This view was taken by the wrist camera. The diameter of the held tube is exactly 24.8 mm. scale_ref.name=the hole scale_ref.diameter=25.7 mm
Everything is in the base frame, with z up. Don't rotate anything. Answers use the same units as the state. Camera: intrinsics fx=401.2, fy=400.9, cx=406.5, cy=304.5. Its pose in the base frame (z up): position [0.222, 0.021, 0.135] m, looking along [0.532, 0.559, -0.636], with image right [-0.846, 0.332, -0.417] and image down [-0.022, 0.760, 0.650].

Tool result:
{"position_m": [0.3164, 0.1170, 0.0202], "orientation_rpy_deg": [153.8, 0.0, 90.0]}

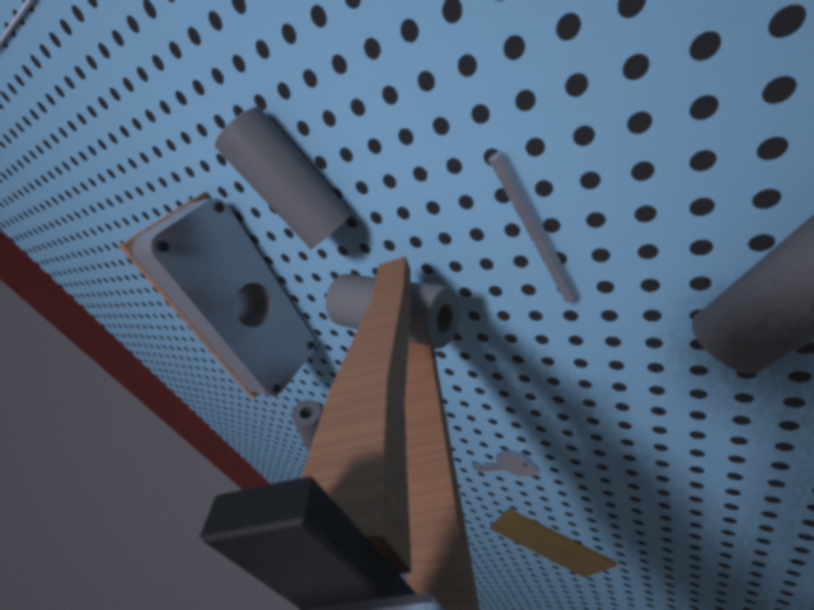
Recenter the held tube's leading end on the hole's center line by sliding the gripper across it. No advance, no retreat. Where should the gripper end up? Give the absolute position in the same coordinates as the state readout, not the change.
[0.3164, 0.1216, 0.0210]
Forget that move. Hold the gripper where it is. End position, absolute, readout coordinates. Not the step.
[0.3164, 0.1170, 0.0202]
